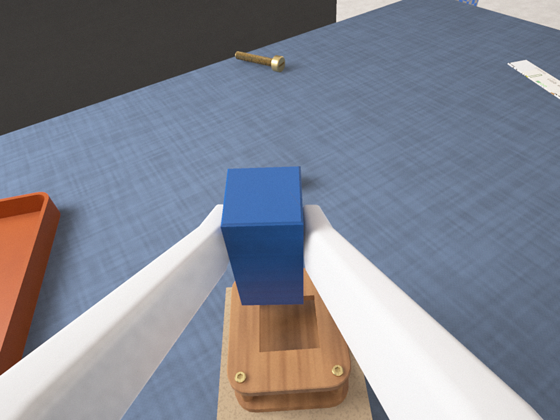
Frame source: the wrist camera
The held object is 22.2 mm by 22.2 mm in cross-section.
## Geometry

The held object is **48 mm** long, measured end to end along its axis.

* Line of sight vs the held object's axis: 30 degrees
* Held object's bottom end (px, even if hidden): (273, 278)
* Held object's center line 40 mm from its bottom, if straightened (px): (261, 202)
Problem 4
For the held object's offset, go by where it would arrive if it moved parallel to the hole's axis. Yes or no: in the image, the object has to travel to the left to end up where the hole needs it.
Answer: No
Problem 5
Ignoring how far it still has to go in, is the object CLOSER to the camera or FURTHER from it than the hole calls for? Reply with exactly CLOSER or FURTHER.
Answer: FURTHER
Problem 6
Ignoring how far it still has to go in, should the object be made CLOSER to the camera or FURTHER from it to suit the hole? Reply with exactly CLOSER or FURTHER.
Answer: CLOSER
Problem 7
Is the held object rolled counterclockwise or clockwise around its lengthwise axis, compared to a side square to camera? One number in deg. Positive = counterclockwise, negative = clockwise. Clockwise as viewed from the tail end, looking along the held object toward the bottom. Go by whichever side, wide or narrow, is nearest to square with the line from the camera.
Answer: -7
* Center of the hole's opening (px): (288, 322)
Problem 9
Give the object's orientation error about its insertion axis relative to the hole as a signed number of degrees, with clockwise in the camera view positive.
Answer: 2°
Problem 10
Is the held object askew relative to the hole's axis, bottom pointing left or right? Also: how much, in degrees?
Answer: Left, 1 degree
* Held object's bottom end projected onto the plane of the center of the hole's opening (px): (278, 310)
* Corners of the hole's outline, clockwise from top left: (259, 299), (314, 295), (320, 348), (259, 352)
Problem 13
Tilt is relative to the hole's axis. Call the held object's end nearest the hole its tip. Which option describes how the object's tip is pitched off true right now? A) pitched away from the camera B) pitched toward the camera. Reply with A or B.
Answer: A
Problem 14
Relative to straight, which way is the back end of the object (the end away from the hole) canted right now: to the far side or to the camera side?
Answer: Camera side
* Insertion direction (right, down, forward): [0.08, 0.70, 0.71]
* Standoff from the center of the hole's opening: 23.7 mm
